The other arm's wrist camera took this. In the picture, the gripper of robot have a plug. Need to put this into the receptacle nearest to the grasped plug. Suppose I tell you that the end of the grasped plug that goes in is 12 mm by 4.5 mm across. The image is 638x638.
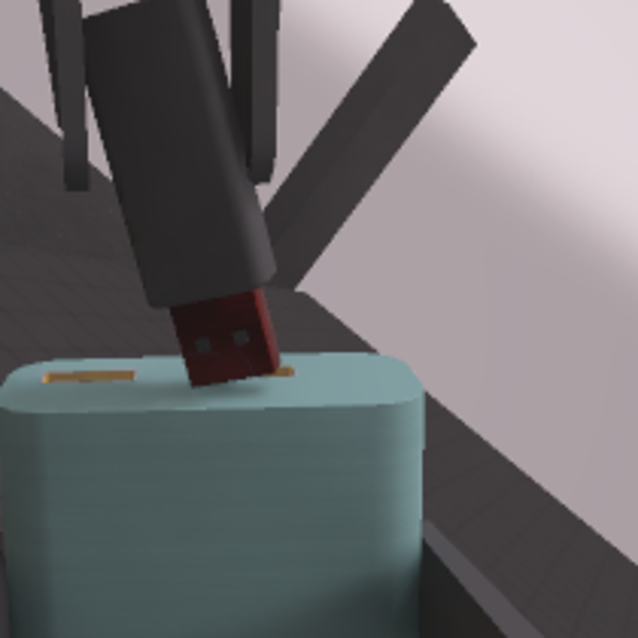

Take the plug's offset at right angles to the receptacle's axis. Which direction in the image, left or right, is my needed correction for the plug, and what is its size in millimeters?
Right, 2 mm
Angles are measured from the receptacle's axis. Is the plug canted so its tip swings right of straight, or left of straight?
Right
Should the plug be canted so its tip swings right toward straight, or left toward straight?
Left
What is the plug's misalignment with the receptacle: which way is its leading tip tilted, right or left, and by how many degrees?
Right, 13.5 degrees
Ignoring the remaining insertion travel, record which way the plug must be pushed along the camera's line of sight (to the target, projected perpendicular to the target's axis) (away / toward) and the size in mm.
Away, 7 mm
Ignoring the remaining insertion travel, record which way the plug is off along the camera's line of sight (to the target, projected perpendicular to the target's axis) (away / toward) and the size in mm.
Toward, 7 mm
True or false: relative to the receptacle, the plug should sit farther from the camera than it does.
True
